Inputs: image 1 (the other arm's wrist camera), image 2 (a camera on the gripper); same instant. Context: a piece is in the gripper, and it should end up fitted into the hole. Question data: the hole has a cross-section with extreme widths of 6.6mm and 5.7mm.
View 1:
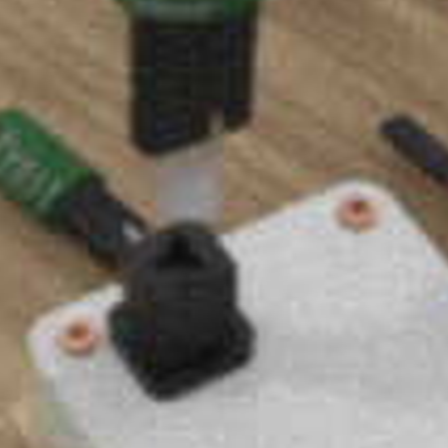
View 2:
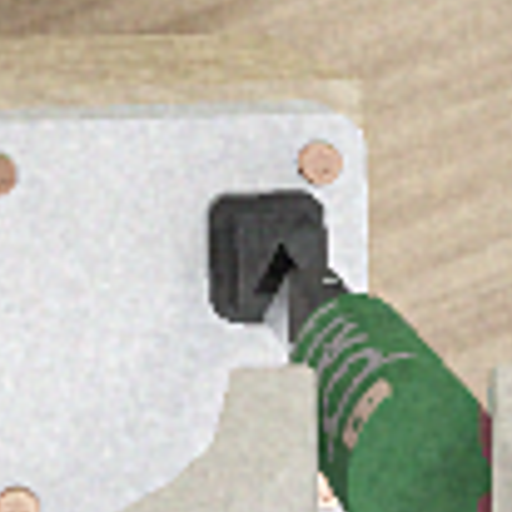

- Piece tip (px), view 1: x=187, y=210
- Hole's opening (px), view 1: x=178, y=255
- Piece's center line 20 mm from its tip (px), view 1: x=192, y=50
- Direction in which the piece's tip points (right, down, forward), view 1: [-0.03, 0.56, 0.83]
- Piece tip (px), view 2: x=291, y=299
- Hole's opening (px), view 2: x=282, y=276
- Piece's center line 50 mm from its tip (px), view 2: x=416, y=466
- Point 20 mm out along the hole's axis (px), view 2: x=308, y=313
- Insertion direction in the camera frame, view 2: [-0.19, -0.27, 0.95]
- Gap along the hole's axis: 6 mm
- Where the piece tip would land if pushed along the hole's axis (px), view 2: x=283, y=288
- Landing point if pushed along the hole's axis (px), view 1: x=188, y=250
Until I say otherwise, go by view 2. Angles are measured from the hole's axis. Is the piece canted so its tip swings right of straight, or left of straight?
Left
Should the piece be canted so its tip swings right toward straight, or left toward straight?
Right
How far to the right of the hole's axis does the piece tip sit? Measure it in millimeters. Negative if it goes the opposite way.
0
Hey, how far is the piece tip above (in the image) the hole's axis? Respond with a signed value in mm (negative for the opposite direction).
-1
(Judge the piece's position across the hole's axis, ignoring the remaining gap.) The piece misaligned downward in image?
Yes
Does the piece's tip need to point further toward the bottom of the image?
Yes
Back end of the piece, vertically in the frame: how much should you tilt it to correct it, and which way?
5.0°, up
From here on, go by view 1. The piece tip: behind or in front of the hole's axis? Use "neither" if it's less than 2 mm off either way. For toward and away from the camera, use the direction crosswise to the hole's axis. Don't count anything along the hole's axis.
neither
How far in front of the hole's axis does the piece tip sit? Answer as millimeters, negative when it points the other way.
-1
